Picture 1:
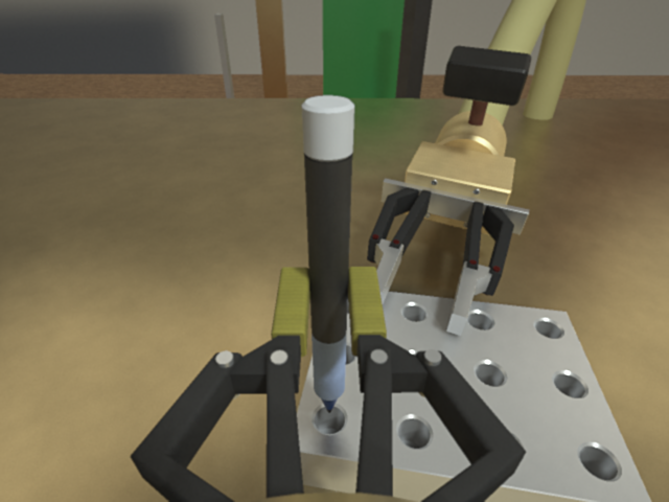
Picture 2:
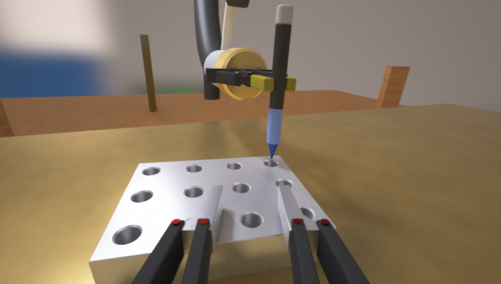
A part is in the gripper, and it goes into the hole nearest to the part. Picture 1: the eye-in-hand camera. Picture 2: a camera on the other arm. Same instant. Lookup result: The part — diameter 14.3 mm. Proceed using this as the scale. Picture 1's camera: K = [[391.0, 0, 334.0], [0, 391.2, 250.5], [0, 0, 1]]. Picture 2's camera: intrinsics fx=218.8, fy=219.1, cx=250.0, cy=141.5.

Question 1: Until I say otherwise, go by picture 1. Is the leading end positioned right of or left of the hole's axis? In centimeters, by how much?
0.0 cm
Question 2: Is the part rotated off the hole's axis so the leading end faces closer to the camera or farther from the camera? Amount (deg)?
0°
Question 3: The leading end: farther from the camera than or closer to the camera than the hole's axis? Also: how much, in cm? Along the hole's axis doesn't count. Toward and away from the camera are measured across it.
0.0 cm
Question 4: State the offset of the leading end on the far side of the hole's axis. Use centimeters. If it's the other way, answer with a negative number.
0.0
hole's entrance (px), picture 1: (329, 418)
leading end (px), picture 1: (329, 411)
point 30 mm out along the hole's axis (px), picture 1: (329, 380)
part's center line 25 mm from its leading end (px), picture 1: (329, 380)
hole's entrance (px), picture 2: (271, 163)
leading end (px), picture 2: (271, 158)
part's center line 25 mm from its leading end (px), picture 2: (273, 137)
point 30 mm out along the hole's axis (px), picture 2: (273, 138)
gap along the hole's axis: 0.5 cm
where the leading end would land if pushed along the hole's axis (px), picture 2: (271, 163)
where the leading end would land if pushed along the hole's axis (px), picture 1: (329, 418)
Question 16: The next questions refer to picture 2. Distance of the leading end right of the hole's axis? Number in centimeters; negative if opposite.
0.0
